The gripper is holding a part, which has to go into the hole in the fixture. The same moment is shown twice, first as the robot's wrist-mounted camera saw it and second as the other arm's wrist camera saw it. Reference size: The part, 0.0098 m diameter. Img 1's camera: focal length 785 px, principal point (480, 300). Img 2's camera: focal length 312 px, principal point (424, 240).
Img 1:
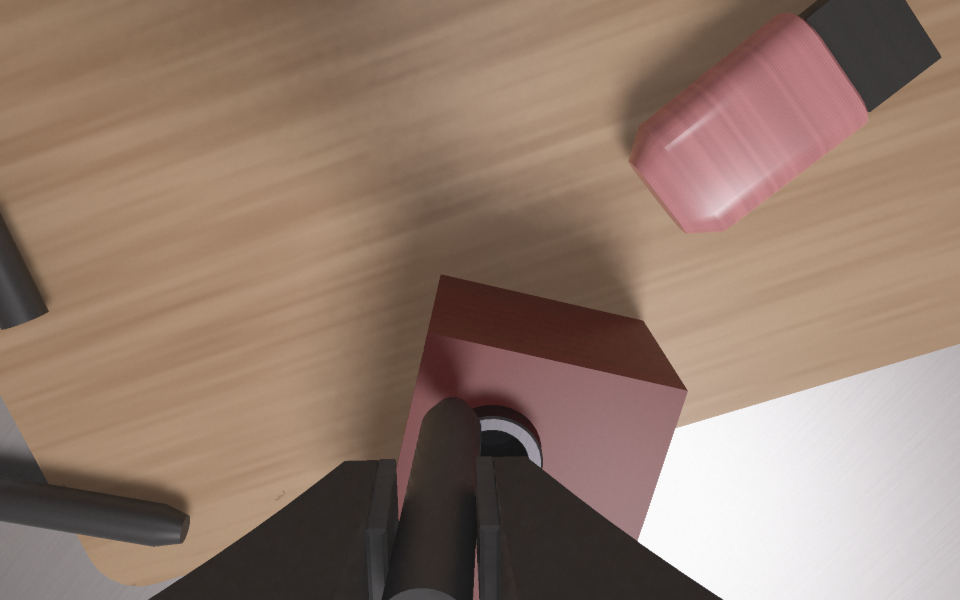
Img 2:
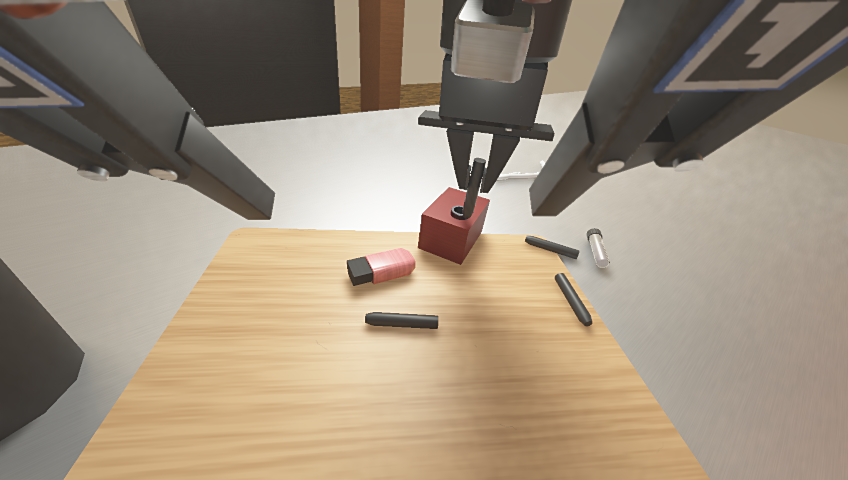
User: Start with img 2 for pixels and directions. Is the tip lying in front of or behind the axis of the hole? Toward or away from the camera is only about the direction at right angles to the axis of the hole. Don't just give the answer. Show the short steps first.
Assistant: Img 2: tip at (466, 216), hole at (460, 210)
Img 1: tip at (453, 414), hole at (492, 463)
Let g be the gap along the axis, d the offset away from img 2's camera, and s the offset to the right in img 2
s ≈ 6.4 mm
In img 2 it looks -4.5 mm out along the axis: 0.87 g + 0.5 d - 0.01 s = -4.5
In img 1 it looks -8.1 mm out along the axis: 0.47 g + 0.88 d = -8.1
Solving: g = 0.3 mm, d = -9.4 mm
=> In front
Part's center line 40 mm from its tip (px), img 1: (433, 555)
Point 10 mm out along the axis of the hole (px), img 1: (492, 493)
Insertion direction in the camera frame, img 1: [0.01, -0.28, 0.96]
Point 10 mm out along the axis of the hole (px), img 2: (462, 200)
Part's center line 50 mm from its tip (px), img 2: (479, 163)
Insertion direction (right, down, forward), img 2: [-0.10, 0.80, 0.59]
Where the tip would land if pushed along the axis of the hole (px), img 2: (466, 216)
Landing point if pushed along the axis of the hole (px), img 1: (453, 414)
